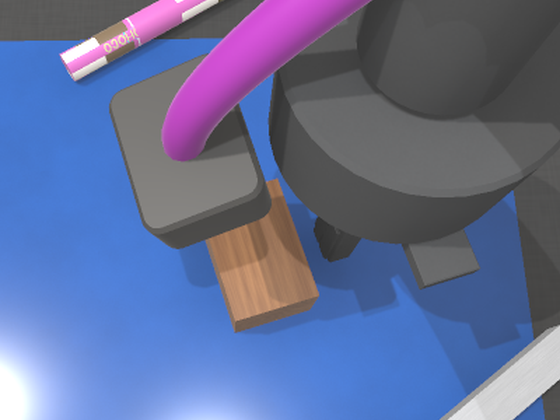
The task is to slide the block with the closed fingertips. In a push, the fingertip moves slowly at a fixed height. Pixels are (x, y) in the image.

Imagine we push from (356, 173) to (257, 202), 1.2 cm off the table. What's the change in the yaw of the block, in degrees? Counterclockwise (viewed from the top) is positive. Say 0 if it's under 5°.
19
